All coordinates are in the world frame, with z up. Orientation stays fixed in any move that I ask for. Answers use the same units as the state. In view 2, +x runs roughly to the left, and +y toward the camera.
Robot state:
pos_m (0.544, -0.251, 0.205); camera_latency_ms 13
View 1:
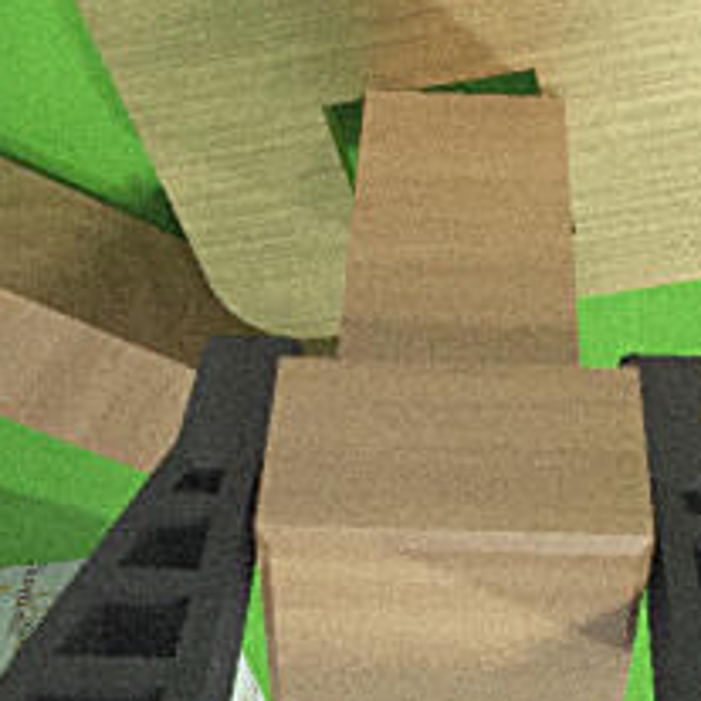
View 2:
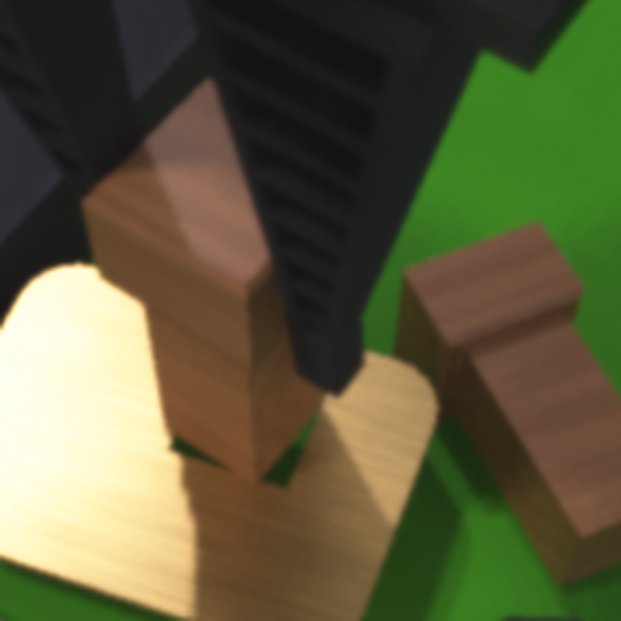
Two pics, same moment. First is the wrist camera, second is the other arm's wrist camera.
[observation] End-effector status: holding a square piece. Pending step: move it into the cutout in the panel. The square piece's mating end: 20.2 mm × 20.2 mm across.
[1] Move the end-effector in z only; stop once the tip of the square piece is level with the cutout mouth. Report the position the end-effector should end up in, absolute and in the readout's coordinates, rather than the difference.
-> (0.544, -0.251, 0.205)
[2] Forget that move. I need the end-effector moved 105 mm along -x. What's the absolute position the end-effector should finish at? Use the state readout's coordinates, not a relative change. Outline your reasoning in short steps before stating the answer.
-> Now at (0.544, -0.251, 0.205)
Move by (-0.105, 0.000, 0.000)
x: 0.544 - 0.105 = 0.439
y: -0.251 + 0.000 = -0.251
z: 0.205 + 0.000 = 0.205
So: (0.439, -0.251, 0.205)
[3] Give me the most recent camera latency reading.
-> 13 ms
